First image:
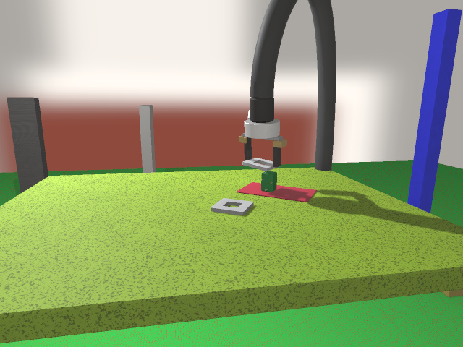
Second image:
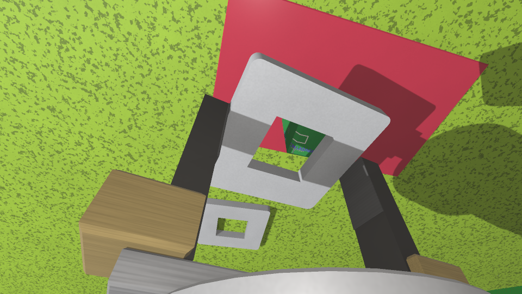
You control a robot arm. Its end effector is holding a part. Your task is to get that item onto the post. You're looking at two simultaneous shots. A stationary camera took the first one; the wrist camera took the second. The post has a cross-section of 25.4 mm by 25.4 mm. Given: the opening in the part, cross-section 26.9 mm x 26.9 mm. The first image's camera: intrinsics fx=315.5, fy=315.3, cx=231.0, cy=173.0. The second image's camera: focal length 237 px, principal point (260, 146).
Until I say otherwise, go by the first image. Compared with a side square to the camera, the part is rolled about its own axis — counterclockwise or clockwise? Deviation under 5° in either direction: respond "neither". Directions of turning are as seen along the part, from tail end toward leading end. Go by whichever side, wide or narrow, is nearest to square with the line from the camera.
clockwise
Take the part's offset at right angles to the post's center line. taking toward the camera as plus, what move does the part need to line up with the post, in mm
+7.9 mm
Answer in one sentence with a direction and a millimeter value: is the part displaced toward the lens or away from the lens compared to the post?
It is displaced 7.9 mm away from the lens.
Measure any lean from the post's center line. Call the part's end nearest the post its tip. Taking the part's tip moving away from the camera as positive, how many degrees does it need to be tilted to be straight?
-3°
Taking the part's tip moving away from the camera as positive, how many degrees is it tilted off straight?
3°
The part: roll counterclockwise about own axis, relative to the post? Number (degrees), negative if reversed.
-11
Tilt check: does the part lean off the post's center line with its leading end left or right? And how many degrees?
left, 5°
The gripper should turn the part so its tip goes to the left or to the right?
So the tip goes to the right.
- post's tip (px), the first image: (269, 172)
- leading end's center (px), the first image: (261, 165)
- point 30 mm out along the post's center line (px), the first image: (270, 157)
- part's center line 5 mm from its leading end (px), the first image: (261, 163)
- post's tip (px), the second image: (320, 140)
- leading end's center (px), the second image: (287, 143)
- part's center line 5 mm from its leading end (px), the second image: (289, 150)
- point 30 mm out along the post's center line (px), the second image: (335, 184)
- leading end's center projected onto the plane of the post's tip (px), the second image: (284, 129)
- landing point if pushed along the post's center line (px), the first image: (261, 171)
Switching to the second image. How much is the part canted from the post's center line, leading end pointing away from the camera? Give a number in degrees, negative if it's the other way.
-4
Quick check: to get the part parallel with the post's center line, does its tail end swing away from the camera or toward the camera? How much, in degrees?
toward, 4°
